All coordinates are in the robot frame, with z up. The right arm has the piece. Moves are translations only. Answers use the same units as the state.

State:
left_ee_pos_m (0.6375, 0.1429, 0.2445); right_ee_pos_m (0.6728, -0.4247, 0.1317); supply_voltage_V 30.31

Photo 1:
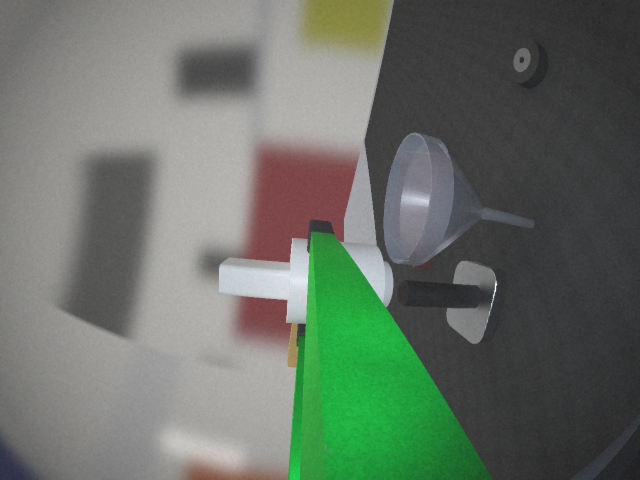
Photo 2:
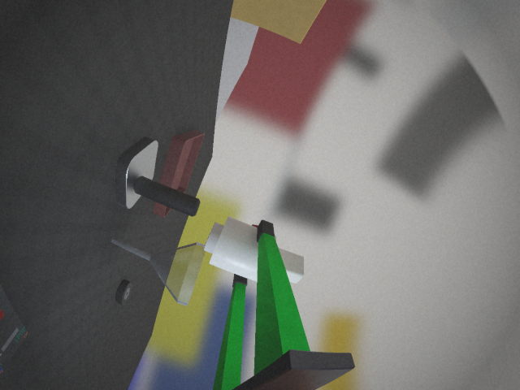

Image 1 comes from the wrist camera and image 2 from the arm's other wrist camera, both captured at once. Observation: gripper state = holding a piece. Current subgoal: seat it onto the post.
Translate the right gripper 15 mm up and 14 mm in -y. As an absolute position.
(0.6728, -0.4387, 0.1467)
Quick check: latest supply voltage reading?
30.31 V
